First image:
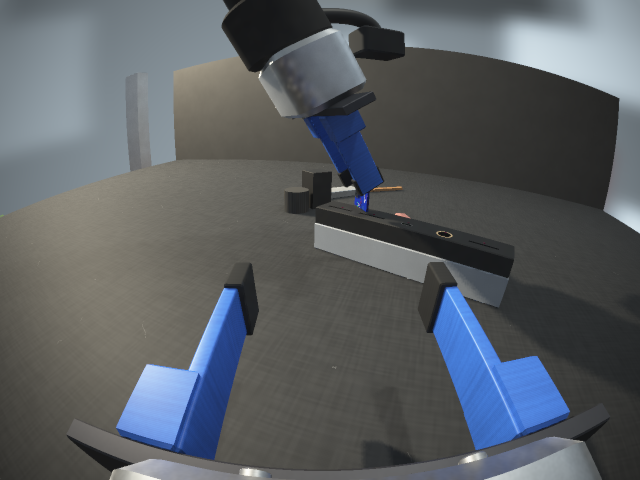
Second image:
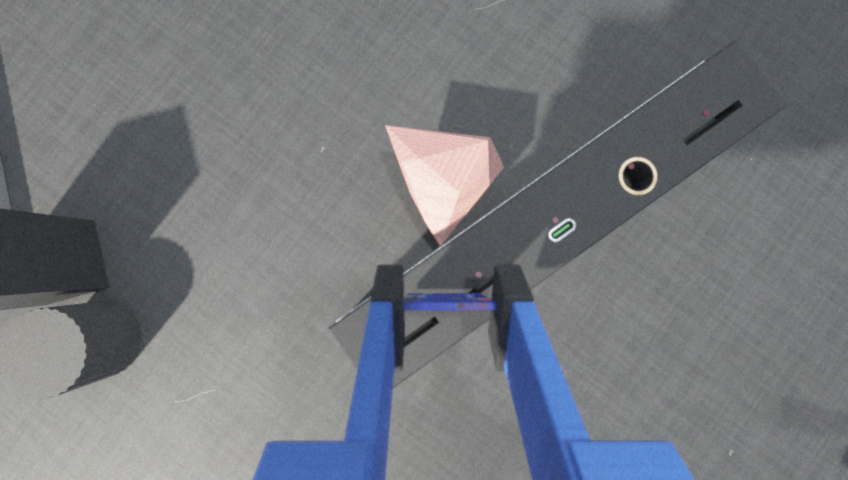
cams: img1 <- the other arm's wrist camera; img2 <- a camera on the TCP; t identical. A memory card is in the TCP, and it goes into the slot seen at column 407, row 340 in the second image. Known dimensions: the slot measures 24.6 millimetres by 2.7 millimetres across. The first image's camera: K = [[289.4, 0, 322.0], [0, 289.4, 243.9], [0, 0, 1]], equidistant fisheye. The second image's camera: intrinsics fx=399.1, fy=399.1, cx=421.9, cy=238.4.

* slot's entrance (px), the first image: (340, 208)
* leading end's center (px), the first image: (361, 208)
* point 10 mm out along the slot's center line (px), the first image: (340, 197)
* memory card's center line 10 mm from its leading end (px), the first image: (361, 197)
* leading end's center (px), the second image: (444, 296)
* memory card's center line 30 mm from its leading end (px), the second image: (449, 305)
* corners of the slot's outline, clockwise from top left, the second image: (375, 358), (435, 315), (439, 322), (380, 364)
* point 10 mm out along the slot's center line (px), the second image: (406, 346)
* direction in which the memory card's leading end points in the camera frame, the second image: [0.01, 0.06, 1.00]
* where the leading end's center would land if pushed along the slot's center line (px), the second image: (443, 295)
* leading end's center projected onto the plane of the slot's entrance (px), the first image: (360, 211)
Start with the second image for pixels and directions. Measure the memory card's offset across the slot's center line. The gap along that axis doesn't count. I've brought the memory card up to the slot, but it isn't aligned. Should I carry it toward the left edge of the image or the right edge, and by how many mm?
The left edge, 12 mm
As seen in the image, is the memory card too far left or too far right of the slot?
Too far right
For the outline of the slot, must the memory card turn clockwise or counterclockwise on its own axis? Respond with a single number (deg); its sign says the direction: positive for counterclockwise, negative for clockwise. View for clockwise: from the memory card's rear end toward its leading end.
35
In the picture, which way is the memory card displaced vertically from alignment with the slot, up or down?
Up
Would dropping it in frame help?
Yes
